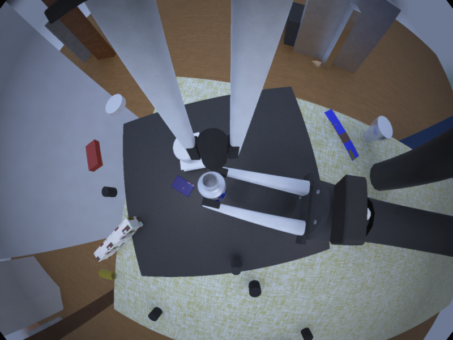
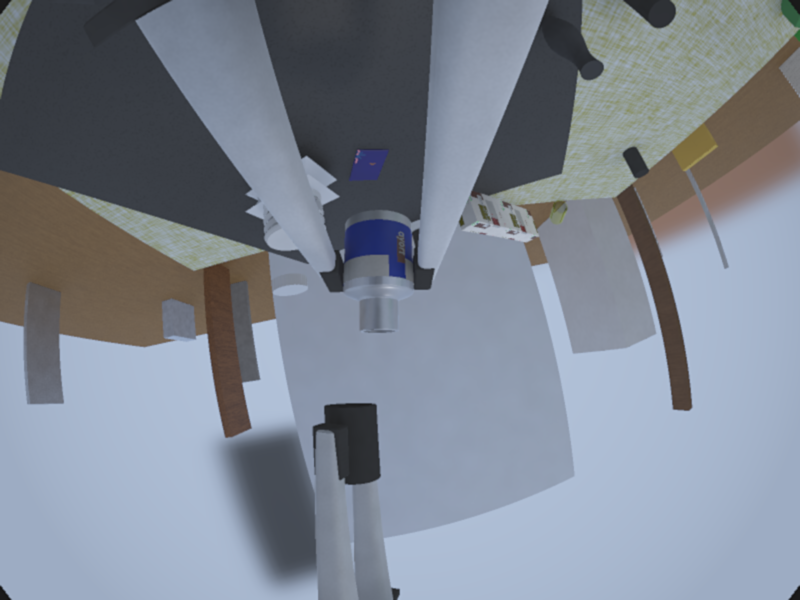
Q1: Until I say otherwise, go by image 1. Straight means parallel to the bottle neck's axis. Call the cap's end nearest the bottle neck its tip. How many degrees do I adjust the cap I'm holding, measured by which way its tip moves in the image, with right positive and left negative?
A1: 2.1°
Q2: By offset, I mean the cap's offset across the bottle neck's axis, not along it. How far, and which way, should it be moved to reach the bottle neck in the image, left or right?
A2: 10.3 mm left
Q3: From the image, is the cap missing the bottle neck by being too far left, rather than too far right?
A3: No
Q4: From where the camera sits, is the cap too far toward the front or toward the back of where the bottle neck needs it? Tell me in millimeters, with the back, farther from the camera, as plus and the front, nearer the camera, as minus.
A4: +6.8 mm
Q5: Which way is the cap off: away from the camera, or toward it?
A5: away
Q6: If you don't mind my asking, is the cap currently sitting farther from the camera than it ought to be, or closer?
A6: farther
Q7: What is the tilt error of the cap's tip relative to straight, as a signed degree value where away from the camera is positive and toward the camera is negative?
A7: +3.1°
